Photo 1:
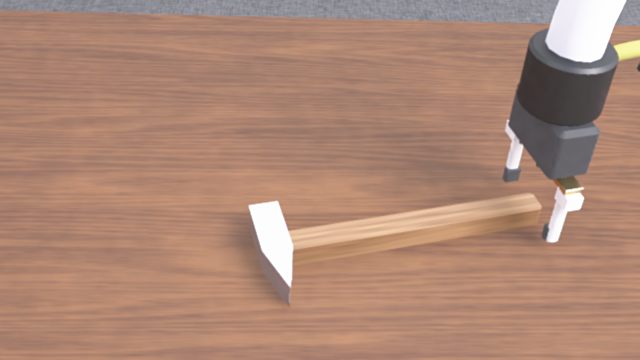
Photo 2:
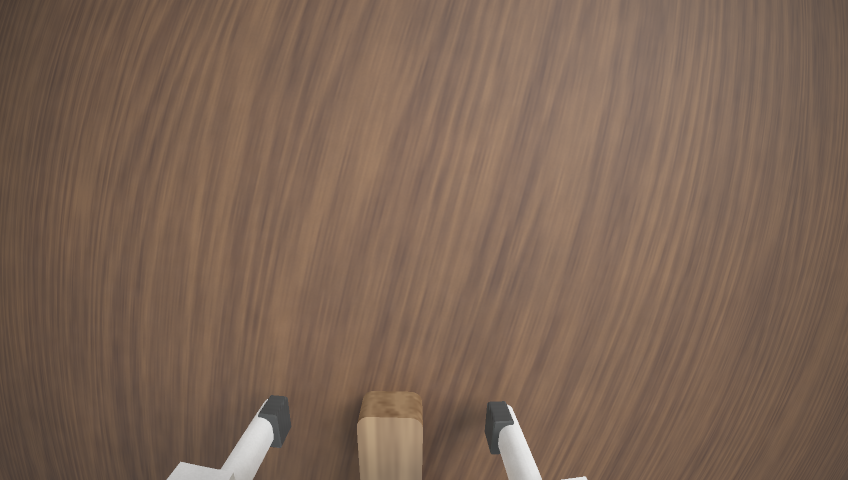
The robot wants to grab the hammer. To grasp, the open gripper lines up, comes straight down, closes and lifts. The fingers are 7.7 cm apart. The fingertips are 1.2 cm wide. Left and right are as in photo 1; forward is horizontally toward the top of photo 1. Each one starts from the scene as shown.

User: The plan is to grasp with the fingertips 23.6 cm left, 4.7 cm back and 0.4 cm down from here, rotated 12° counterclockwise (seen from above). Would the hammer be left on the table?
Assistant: No

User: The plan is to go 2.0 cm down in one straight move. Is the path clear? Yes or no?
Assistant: No

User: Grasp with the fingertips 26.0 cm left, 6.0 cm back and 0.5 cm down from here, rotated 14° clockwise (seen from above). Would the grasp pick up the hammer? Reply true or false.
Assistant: false

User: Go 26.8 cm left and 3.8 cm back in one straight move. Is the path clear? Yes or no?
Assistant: No

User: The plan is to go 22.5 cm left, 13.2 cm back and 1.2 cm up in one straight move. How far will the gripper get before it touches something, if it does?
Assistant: About 10.7 cm

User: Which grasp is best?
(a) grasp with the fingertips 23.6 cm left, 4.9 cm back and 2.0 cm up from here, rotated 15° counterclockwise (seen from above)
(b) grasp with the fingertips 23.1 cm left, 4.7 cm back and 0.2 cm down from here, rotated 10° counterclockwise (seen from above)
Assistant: (b)

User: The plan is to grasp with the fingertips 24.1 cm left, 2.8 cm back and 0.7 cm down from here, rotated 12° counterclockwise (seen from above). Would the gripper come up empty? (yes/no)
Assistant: yes

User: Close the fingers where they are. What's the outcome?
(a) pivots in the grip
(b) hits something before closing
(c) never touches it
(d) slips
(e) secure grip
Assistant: a

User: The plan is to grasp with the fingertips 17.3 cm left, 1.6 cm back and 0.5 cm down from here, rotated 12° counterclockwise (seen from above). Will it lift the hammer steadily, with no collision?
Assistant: No

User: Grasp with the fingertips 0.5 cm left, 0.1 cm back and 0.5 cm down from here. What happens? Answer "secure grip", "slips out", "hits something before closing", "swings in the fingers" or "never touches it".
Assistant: swings in the fingers

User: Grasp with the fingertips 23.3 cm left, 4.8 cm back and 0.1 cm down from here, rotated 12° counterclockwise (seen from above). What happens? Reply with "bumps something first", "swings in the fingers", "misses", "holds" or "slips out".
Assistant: holds
